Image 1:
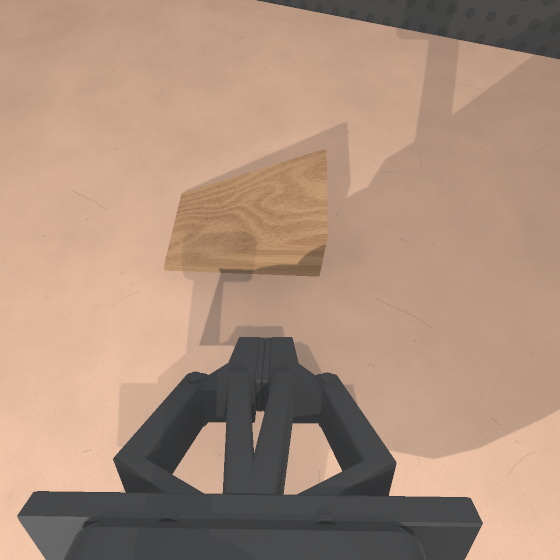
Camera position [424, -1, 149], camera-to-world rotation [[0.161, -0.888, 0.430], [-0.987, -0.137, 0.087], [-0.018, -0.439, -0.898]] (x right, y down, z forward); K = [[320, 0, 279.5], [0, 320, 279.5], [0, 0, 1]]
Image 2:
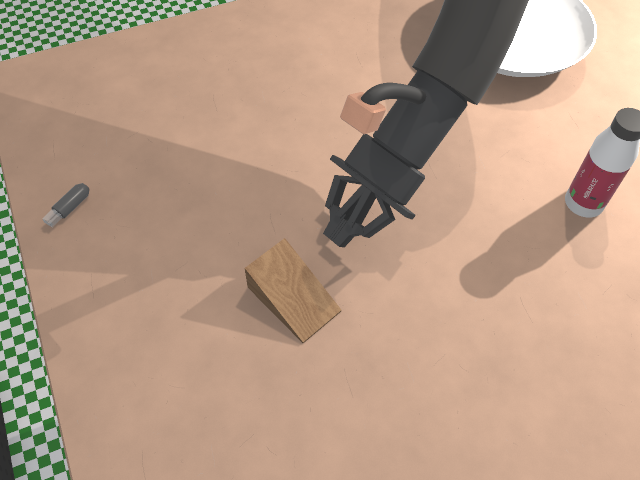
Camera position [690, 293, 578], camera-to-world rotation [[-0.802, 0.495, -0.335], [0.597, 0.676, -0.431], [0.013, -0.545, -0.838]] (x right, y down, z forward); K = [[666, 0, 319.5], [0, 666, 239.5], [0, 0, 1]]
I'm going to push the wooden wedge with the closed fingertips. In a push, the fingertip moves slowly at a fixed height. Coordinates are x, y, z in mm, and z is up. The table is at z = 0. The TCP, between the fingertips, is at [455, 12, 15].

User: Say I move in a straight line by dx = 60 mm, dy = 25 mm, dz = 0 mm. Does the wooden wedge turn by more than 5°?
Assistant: Yes
